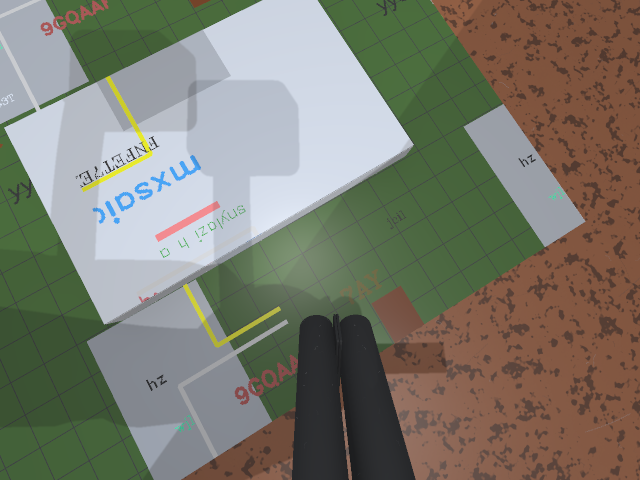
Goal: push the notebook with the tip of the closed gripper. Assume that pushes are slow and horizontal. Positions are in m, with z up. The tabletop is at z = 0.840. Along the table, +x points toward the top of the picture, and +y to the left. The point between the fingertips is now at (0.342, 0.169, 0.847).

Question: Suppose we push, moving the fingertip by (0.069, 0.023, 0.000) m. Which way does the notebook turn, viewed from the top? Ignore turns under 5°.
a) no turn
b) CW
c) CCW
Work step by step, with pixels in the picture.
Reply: The push goes from (334, 336) to (282, 175).
In the picture, it goes mostly up.
The center of mass is at (217, 143).
The push's line passes right of the center of mass.
Pushing up, right of the center of mass, turns it counterclockwise.
Answer: c
